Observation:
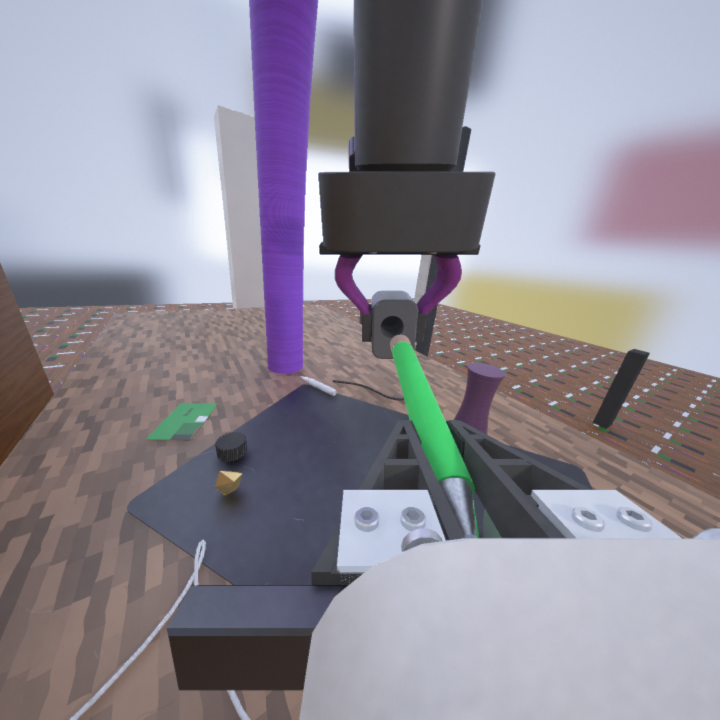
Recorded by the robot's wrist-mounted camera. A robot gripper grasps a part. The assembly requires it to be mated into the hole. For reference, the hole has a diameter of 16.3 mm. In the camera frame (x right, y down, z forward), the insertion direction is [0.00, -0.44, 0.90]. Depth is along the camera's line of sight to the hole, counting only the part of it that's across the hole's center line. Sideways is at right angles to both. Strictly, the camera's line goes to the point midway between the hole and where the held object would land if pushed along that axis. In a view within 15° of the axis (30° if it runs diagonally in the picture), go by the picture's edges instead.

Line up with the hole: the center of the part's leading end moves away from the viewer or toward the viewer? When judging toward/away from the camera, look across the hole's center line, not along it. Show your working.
Leading end at (399, 343), hole at (392, 327)
Gap along the axis ≈ 26.2 mm
Pushed straight in, it lands at (394, 329)
Its miss has a component of 2.7 px away from the viewer
Scale that way ≈ 1.34 px/mm
Offset = 2.7 / 1.34 = 2.0 mm
Answer: Toward
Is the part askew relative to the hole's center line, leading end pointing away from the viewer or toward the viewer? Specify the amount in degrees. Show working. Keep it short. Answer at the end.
If it were straight, the part would be seen about 24° from end-on
It's seen about 24° from end-on
Its back end leans 24 - 24 = 0°
Answer: 0°
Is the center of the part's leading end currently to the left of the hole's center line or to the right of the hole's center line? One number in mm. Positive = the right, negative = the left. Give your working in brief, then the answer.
Leading end at (399, 343), hole at (392, 327)
Gap along the axis ≈ 26.2 mm
Pushed straight in, it lands at (394, 329)
Its miss has a component of 1.7 px to the right
Scale that way ≈ 1.44 px/mm
Offset = 1.7 / 1.44 = 1.2 mm
Answer: 1.2
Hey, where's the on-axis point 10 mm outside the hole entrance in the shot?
(393, 331)
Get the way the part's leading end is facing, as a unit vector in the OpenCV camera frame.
[0.00, -0.44, 0.90]
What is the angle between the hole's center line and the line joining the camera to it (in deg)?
20°
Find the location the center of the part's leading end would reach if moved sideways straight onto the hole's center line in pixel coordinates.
(396, 341)
